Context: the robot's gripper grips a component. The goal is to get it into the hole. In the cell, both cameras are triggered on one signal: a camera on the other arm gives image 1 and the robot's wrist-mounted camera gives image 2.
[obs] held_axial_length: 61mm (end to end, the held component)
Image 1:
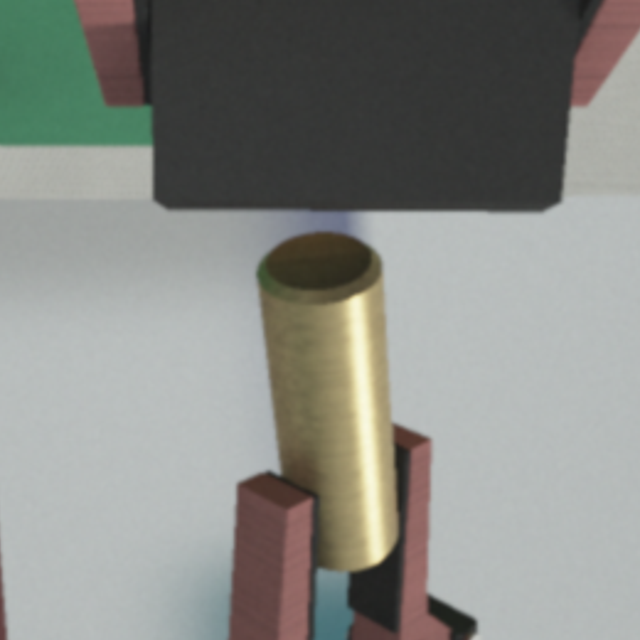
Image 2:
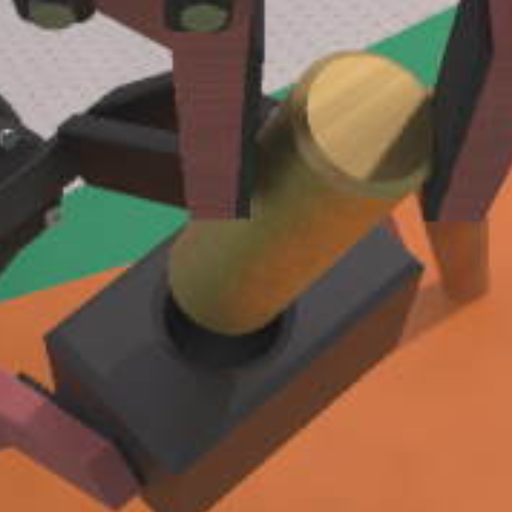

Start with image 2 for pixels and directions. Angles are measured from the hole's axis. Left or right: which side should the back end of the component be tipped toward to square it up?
Left
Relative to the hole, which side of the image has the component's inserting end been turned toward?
Left
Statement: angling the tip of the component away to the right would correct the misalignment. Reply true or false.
true
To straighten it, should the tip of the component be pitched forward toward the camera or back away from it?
The tip should be pitched forward toward the camera.
